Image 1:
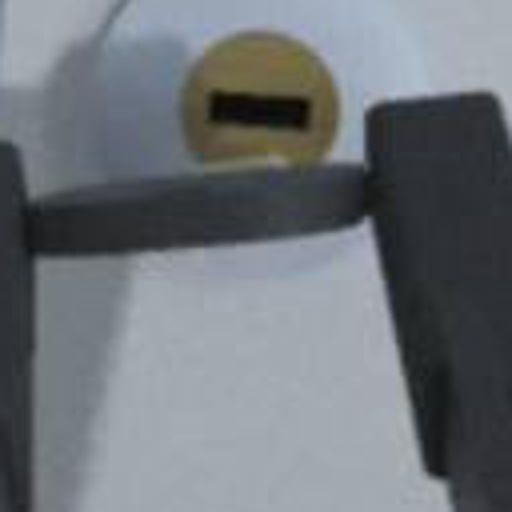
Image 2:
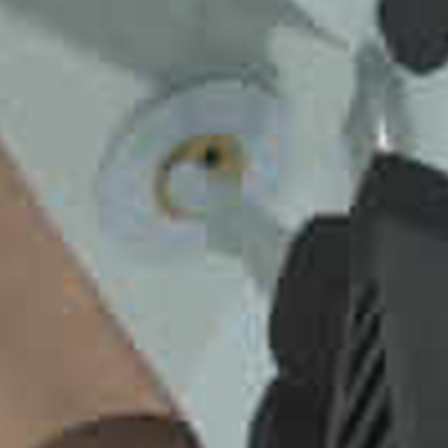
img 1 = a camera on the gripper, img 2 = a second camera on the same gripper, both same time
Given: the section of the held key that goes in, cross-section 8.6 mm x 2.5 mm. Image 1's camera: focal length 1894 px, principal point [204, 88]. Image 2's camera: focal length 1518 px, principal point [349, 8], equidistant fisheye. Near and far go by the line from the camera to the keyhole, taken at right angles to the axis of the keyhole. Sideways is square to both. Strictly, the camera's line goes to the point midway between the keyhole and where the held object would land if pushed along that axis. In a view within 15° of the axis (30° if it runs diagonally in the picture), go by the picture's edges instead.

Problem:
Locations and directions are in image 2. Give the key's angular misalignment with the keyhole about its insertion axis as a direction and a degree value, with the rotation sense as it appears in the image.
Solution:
anticlockwise 10 deg

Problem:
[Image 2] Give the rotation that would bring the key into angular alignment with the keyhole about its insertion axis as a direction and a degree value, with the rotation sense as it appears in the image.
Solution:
clockwise 10 deg

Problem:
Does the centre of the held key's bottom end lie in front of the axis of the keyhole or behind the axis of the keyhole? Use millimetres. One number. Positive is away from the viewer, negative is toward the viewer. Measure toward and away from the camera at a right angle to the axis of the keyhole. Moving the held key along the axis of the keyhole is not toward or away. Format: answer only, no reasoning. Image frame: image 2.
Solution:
-4.3

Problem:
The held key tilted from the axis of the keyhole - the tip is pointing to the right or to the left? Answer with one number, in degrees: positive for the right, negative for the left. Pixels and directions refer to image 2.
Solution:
-6

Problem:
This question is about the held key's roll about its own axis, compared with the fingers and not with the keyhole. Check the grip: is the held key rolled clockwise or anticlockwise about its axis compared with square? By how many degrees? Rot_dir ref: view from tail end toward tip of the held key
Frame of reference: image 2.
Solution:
0 degrees

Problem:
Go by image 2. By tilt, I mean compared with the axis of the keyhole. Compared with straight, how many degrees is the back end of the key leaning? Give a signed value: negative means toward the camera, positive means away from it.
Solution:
-4°

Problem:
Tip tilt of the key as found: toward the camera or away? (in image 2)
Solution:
As found, the tip is tilted 4° away from the camera.

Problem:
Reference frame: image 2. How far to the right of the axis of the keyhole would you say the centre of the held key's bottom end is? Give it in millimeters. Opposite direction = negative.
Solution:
-2.9

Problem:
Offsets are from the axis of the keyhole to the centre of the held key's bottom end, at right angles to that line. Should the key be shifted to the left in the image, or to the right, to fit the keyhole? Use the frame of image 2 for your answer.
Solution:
It should be shifted to the right.
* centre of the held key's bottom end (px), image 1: [262, 169]
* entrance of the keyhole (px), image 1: [259, 110]
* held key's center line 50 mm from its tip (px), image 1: [176, 221]
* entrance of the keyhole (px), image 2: [200, 176]
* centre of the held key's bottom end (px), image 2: [174, 178]
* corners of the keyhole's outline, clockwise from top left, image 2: [207, 146], [224, 151], [192, 205], [176, 202]
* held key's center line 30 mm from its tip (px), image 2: [299, 282]
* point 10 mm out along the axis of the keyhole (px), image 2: [235, 216]
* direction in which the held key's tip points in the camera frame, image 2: [-0.59, -0.34, 0.73]
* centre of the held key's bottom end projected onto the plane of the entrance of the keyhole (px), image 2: [169, 173]
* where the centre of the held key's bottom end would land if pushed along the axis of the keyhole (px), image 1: [262, 168]

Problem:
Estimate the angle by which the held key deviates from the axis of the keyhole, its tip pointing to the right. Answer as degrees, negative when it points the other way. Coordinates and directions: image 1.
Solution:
+7

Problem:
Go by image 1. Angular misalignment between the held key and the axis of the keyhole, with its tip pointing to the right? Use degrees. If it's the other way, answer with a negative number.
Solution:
+7
